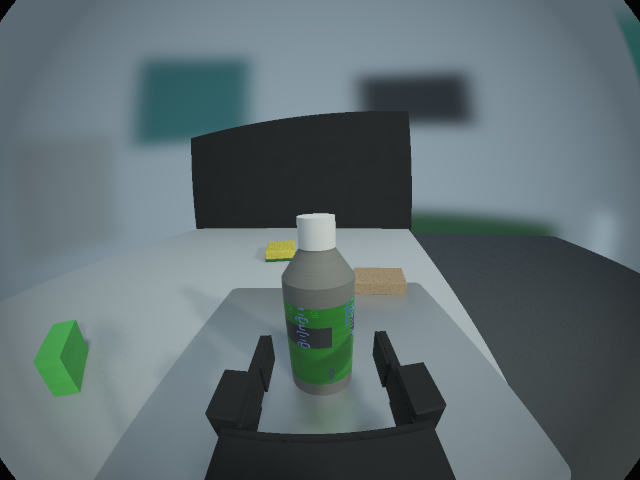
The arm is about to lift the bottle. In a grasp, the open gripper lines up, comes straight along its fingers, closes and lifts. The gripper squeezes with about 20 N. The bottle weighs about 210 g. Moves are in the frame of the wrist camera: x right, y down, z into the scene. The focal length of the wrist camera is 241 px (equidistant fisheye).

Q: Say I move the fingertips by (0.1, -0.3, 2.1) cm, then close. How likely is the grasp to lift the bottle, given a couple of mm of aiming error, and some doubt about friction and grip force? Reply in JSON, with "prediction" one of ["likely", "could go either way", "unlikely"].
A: {"prediction": "could go either way"}
